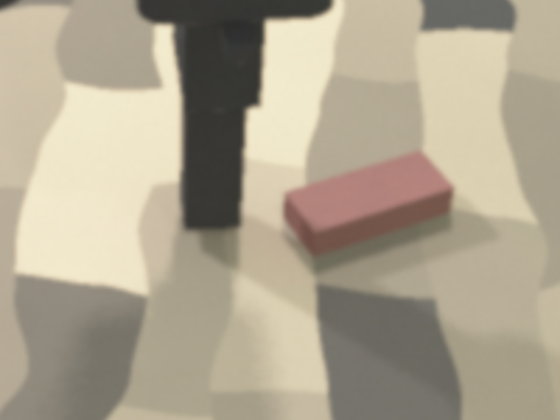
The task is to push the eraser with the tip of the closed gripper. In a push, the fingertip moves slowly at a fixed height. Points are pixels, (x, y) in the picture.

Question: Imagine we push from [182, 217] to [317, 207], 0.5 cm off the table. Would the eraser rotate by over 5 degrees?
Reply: No.
